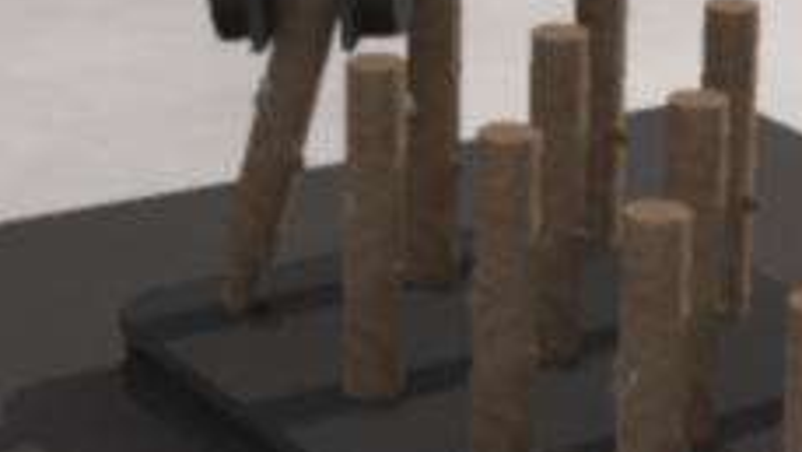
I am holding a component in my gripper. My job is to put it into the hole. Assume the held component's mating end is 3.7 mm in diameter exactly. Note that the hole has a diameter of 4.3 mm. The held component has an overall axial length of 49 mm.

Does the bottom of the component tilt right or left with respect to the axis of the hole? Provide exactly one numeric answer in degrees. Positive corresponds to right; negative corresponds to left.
-13
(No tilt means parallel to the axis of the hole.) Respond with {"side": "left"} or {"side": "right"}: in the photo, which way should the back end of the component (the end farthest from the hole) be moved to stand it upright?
{"side": "left"}
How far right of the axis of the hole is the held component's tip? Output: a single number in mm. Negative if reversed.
-2.7
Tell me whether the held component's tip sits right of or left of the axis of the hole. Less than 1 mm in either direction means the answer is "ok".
left
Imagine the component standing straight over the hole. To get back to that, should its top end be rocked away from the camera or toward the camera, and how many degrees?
Away from the camera, 9 degrees.
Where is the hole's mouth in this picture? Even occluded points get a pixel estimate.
[256, 309]
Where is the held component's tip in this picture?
[235, 303]
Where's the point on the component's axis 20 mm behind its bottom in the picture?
[270, 167]
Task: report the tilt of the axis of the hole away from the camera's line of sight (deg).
69
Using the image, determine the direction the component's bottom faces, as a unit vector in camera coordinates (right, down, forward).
[-0.27, 0.88, 0.39]
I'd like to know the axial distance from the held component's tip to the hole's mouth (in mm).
0.6
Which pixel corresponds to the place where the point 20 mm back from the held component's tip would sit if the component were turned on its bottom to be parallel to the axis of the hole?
[235, 154]
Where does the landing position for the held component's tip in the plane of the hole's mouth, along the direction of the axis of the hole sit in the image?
[235, 308]
